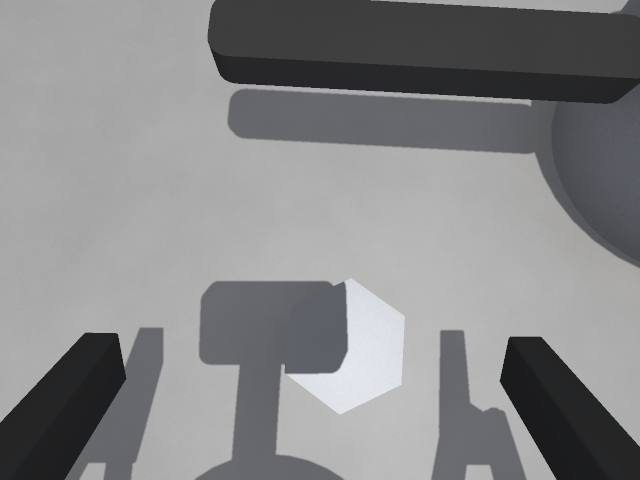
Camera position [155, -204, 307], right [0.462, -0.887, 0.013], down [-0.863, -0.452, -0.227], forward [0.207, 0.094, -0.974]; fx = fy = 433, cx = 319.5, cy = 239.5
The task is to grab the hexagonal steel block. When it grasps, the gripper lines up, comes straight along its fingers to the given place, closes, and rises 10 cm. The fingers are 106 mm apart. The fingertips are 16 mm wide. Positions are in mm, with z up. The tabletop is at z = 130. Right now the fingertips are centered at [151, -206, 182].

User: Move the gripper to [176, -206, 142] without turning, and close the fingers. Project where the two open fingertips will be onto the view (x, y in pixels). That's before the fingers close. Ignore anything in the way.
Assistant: [205, 293] and [484, 296]

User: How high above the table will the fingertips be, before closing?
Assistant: 12 mm

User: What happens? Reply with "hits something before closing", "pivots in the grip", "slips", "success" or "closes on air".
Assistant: success

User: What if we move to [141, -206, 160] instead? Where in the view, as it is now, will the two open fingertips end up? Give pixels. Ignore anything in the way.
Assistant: [134, 383] and [463, 385]

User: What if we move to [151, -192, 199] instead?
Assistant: [42, 333] and [479, 337]

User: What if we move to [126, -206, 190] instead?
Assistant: [52, 450] and [480, 453]
